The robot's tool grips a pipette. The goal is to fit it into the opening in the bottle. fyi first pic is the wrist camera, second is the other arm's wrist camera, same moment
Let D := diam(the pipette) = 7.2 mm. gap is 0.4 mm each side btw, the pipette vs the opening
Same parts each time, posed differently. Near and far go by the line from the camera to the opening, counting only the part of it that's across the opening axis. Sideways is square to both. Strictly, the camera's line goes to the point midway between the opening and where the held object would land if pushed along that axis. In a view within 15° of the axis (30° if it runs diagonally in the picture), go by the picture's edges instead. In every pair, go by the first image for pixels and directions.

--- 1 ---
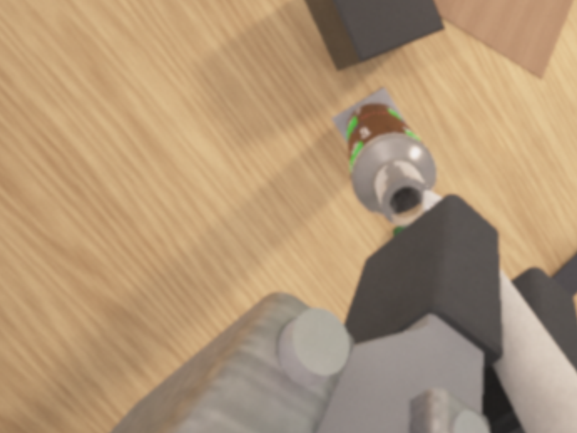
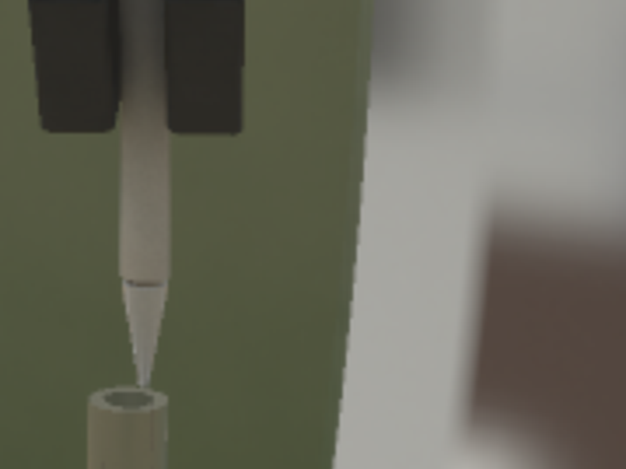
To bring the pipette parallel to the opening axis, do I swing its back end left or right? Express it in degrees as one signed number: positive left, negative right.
0

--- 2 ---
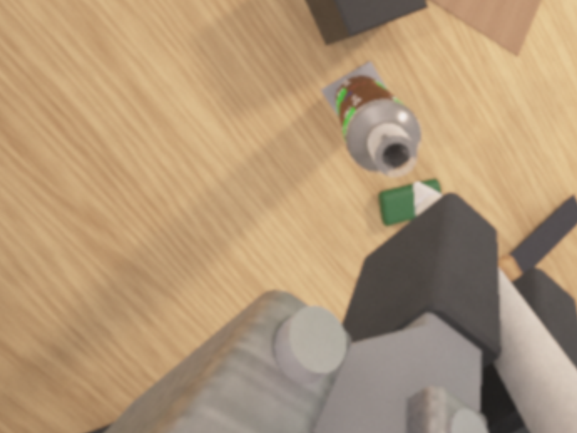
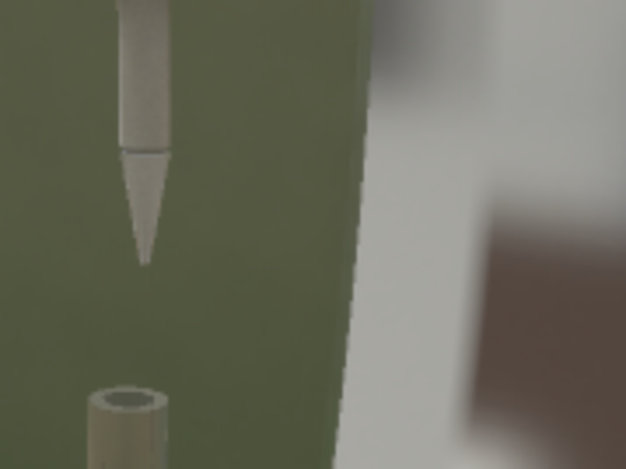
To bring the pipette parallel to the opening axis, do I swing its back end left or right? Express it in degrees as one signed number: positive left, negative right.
0
